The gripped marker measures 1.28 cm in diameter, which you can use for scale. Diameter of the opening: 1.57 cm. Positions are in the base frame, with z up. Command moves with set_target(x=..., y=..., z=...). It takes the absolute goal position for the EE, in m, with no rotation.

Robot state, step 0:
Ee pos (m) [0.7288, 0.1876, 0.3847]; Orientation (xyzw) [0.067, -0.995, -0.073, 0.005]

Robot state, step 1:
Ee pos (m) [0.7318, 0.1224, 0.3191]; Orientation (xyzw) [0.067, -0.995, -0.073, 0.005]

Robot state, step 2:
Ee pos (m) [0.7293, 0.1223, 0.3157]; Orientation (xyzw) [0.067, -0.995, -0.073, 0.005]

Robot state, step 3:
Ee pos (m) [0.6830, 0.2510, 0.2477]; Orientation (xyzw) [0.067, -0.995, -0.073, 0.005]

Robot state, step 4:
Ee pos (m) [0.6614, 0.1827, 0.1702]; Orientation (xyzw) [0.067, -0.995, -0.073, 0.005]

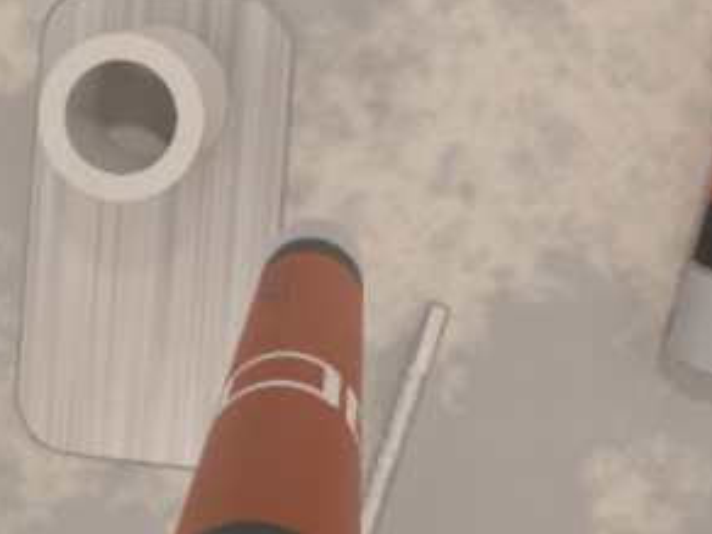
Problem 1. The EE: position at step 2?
[0.7293, 0.1223, 0.3157]
